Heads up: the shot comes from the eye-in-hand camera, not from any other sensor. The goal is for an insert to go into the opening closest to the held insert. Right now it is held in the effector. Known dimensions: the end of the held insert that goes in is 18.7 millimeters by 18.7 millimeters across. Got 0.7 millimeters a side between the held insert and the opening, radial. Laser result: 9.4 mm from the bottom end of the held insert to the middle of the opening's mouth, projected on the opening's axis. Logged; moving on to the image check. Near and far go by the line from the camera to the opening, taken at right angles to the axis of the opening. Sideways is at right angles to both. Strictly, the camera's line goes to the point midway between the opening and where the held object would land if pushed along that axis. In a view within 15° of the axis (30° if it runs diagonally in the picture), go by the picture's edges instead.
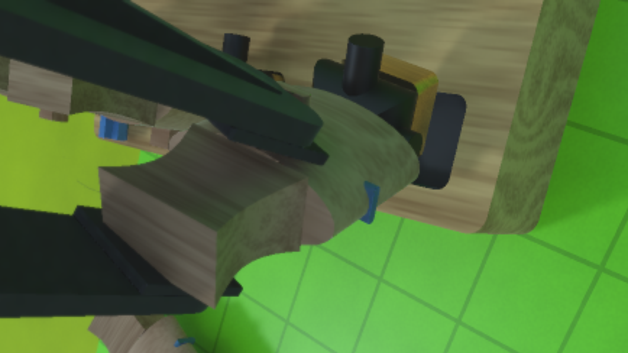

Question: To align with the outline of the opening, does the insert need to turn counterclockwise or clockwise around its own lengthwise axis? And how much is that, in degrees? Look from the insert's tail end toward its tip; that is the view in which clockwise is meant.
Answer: 13 deg counterclockwise
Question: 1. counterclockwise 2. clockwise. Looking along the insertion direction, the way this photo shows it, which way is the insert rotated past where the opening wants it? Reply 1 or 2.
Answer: 2
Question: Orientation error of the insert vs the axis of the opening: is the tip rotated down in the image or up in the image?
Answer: up
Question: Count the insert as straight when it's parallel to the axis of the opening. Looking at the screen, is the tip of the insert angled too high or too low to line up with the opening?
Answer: Too high
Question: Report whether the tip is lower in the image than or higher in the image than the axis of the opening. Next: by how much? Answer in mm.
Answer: 7.1 mm higher
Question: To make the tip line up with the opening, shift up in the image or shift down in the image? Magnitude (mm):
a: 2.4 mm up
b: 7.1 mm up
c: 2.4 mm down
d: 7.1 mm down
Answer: d
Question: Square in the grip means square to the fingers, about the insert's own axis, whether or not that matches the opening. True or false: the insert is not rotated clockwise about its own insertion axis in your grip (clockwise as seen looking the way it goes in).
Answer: True
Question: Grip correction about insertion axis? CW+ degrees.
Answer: +15°
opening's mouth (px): (418, 138)
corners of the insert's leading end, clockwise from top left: (376, 52), (440, 75), (424, 144), (365, 120)
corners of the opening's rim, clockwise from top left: (391, 86), (469, 95), (446, 192), (372, 175)
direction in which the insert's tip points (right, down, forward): [0.65, -0.50, 0.58]
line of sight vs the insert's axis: 36 deg
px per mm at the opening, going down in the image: 4.8
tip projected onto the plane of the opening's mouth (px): (425, 104)
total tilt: 24 deg
